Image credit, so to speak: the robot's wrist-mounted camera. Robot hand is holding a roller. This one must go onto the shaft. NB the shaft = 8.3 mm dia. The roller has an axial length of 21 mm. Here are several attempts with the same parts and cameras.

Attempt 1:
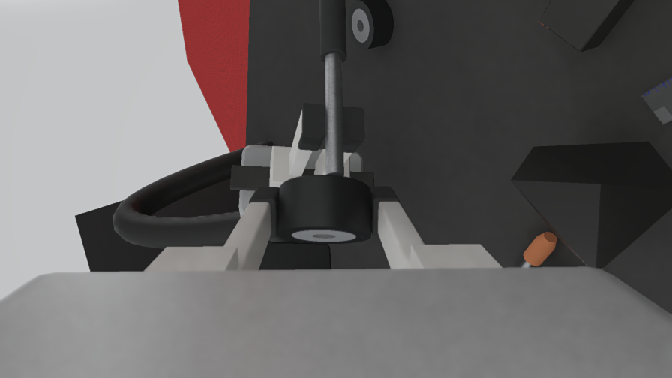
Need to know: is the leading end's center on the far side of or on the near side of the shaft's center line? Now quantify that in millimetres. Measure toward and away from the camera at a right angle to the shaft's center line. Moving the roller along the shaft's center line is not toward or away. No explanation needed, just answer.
3 mm to the near side

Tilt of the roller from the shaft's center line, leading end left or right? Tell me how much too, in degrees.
2.0 degrees right

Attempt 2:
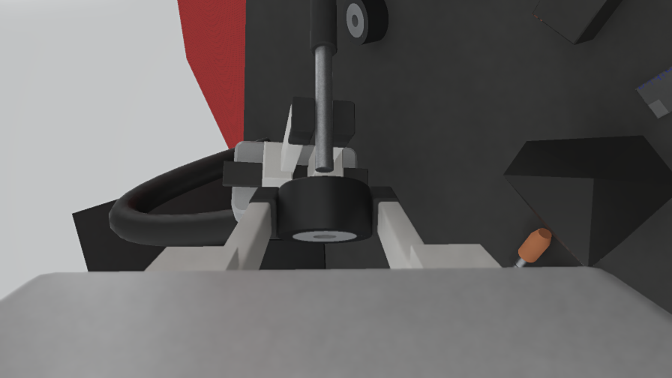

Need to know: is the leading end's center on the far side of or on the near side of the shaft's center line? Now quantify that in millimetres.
0 mm

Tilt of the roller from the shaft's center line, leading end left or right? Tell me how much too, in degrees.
0.0 degrees

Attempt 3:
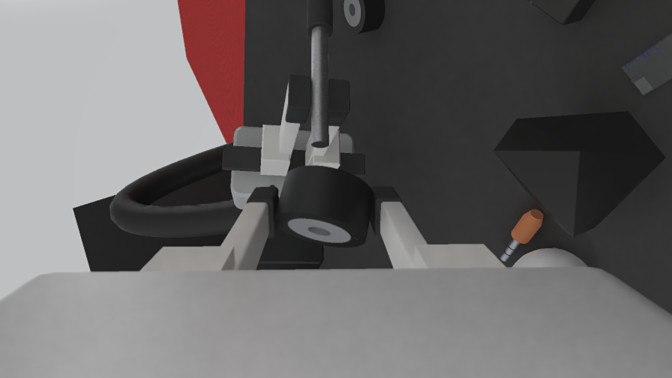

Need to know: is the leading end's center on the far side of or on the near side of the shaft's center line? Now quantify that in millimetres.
2 mm to the near side

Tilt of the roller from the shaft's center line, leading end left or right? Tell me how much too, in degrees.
13.1 degrees right

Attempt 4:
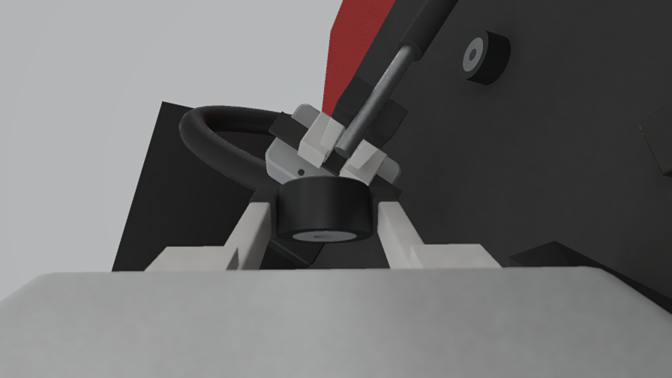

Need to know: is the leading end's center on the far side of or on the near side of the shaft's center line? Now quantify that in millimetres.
5 mm to the far side

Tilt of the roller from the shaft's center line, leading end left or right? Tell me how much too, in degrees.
31.9 degrees left

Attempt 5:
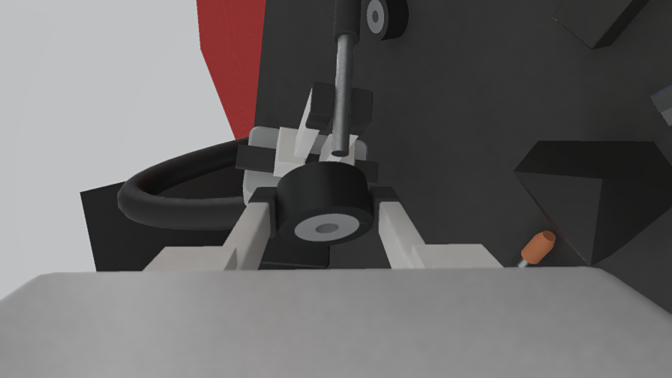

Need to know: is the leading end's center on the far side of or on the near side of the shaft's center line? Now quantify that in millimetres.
1 mm to the near side

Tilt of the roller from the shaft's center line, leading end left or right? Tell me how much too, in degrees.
9.8 degrees left

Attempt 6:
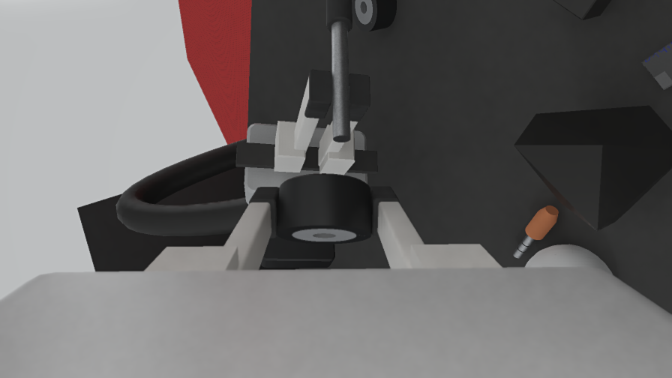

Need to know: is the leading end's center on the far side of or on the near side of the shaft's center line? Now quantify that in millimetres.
1 mm to the near side

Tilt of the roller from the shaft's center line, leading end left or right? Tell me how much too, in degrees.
1.0 degrees right

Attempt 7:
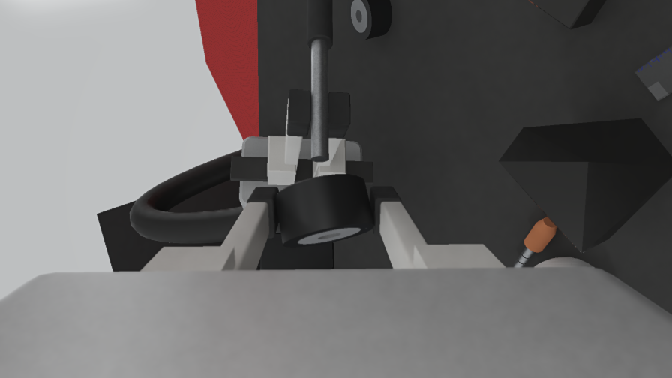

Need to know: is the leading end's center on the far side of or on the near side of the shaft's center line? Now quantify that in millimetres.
3 mm to the near side

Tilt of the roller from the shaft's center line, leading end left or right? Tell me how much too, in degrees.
10.9 degrees left

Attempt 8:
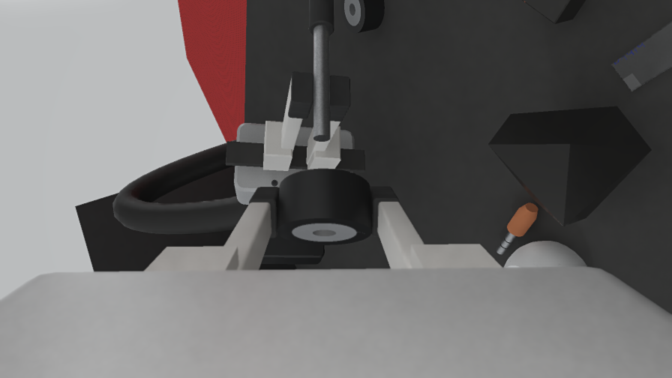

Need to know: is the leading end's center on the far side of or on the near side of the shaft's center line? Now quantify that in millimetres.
8 mm to the near side

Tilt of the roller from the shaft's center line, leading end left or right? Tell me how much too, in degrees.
1.1 degrees right
